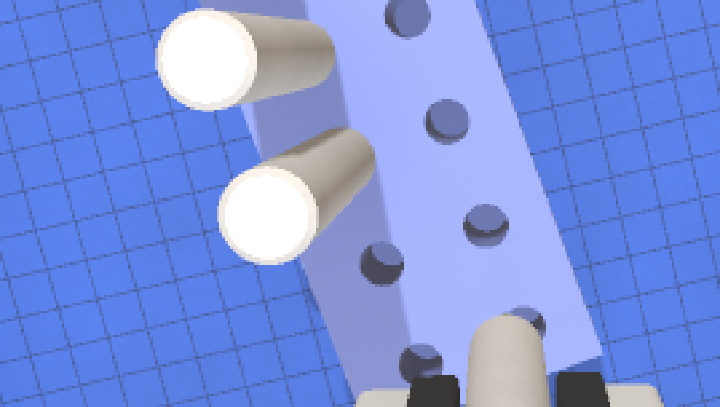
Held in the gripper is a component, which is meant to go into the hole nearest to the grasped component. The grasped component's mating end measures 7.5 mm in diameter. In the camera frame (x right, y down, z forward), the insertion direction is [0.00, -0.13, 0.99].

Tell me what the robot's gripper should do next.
Swing the component's rear end 2° toward the top of the picture, pivoting on its tip. Move the component 3 mm right and 3 mm toward the bottom of the picture. Then push it straight in.
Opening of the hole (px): (523, 328)
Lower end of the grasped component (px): (505, 316)
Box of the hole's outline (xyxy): [501, 306, 546, 349]
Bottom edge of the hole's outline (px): (523, 349)
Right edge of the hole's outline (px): (546, 328)
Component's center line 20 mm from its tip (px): (506, 346)
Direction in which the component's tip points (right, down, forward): [0.00, -0.17, 0.99]
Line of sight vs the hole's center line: 13°

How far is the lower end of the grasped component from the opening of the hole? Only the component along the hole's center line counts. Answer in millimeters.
Hard to tell when looking along the axis: about 0 to 12 mm. A look from the side would settle it.
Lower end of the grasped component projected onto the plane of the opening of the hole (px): (505, 313)
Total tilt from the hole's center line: 2°
